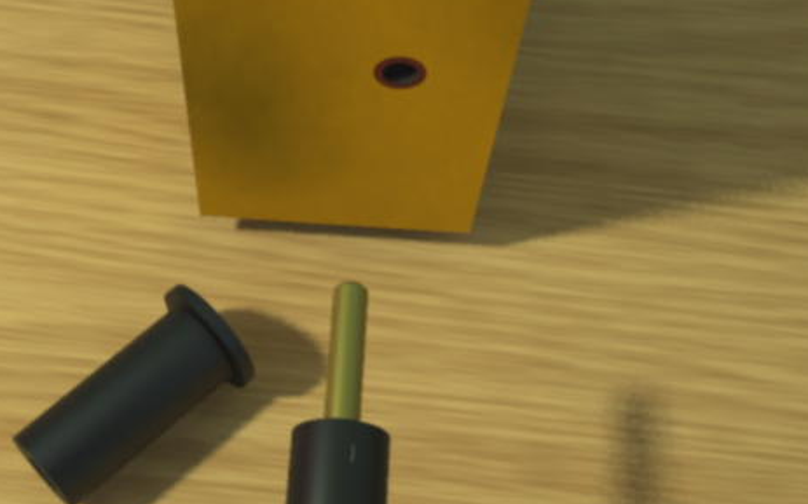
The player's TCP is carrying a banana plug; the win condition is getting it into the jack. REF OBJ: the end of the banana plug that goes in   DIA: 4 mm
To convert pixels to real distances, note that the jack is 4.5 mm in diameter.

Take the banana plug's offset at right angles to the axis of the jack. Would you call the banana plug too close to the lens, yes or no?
Yes
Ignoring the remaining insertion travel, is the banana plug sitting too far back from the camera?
No.
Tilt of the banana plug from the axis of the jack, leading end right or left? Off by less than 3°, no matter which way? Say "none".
none
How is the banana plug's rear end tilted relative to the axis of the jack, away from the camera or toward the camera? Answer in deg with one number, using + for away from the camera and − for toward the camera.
0
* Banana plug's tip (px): (351, 286)
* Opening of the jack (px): (400, 73)
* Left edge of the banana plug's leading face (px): (338, 286)
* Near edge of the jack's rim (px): (400, 62)
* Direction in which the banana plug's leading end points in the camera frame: [0.08, -0.91, 0.41]
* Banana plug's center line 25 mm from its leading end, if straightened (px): (338, 498)
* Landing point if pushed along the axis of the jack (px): (365, 55)
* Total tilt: 0°
